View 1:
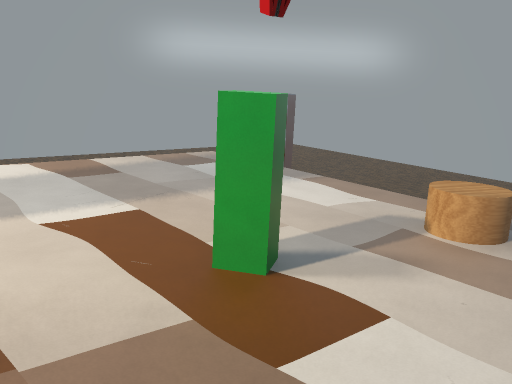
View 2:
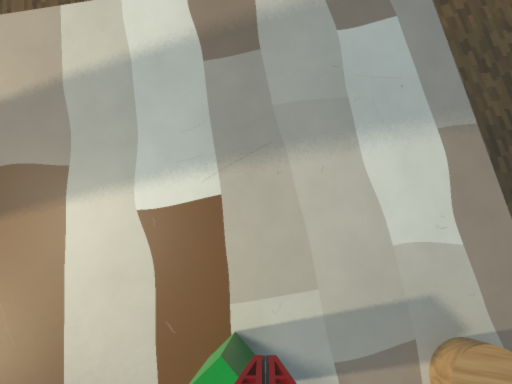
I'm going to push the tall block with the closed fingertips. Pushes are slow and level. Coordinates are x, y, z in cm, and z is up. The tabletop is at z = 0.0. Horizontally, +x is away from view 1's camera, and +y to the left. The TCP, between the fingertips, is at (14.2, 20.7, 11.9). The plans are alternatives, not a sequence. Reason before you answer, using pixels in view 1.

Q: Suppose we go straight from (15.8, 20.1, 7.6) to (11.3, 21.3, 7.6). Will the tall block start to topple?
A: Center of mass: (250, 180)
Path: (276, 102) to (254, 105)
The push is 7.6 cm up, and the edge of the base is 1.3 cm past the center of mass.
Tipping takes table friction over about 0.2, and most tables have more.
Answer: Yes

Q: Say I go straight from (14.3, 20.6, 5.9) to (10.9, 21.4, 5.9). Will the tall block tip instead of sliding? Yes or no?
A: Center of mass: (250, 180)
Path: (267, 135) to (249, 142)
The push is 5.9 cm up, and the edge of the base is 1.3 cm past the center of mass.
Tipping takes table friction over about 0.2, and most tables have more.
Answer: Yes

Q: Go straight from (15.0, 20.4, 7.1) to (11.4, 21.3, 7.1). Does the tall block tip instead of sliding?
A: Center of mass: (250, 180)
Path: (271, 112) to (254, 116)
The push is 7.1 cm up, and the edge of the base is 1.3 cm past the center of mass.
Tipping takes table friction over about 0.2, and most tables have more.
Answer: Yes

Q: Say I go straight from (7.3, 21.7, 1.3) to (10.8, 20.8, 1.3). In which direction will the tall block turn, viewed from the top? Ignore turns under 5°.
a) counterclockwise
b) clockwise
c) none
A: Center of mass: (250, 180)
Path: (237, 266) to (259, 240)
Looking along the push, its line passes 0.7 cm right of the center of mass.
Pushing on the right turns it counterclockwise.
Answer: a
